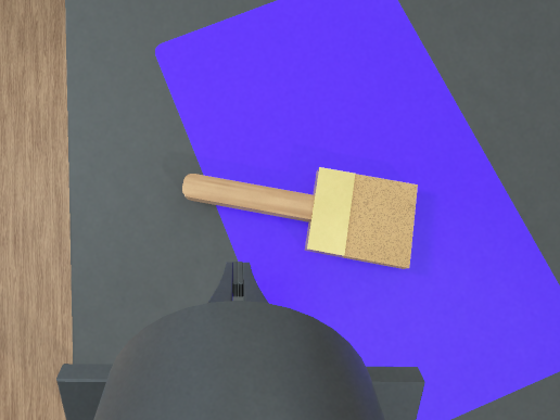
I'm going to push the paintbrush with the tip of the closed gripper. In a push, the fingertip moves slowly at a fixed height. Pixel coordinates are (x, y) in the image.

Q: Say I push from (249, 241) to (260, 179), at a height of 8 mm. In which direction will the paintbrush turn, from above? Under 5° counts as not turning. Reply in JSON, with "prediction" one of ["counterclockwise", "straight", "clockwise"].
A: {"prediction": "clockwise"}
